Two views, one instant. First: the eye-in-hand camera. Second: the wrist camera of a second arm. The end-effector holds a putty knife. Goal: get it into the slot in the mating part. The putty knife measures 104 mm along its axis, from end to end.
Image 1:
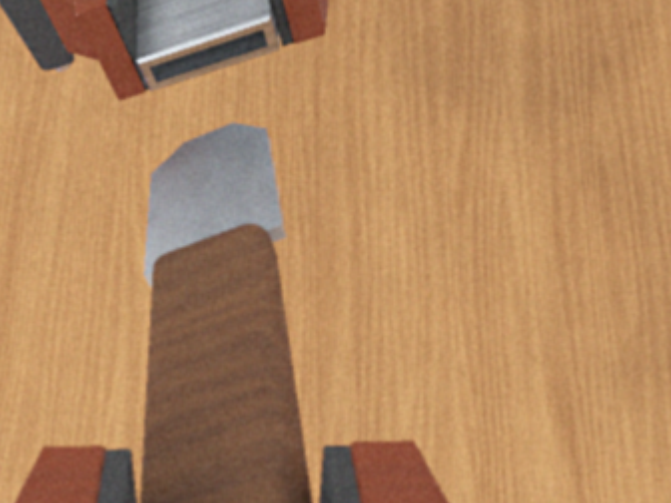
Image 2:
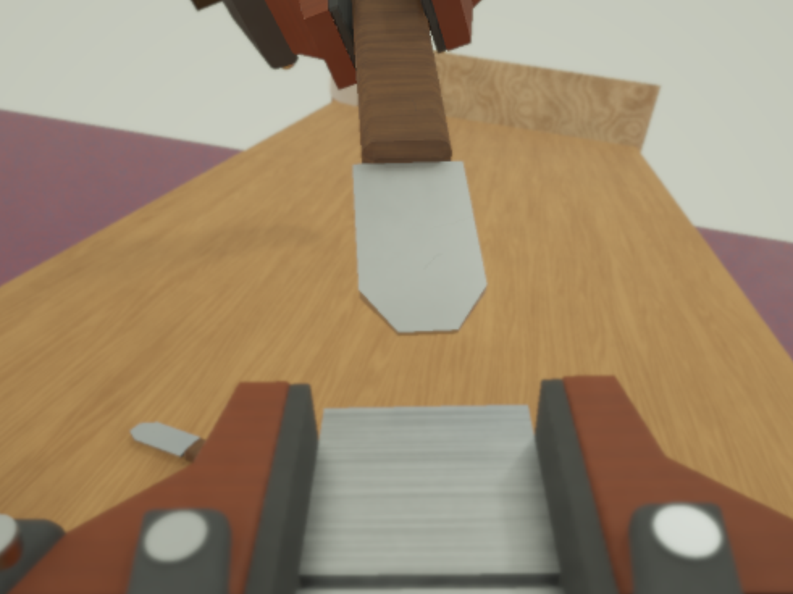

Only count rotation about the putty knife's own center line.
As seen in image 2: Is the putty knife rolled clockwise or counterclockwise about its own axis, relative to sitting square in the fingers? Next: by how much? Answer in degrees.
Clockwise, 20 degrees
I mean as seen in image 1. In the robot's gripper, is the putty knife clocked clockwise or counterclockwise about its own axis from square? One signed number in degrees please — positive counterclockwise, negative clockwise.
20
